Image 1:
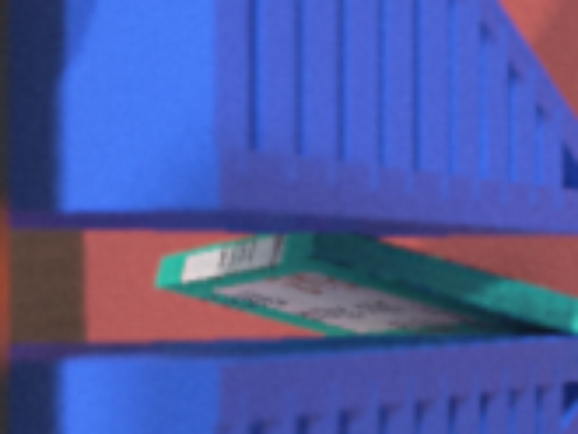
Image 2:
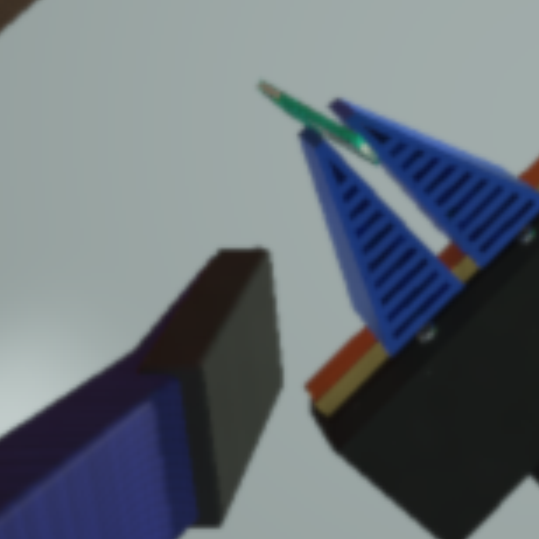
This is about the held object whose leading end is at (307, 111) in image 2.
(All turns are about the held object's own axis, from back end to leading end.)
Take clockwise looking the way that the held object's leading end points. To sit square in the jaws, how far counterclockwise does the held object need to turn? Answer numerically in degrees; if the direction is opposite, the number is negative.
15
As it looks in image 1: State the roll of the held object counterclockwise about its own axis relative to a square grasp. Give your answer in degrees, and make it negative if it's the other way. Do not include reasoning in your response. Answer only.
-15
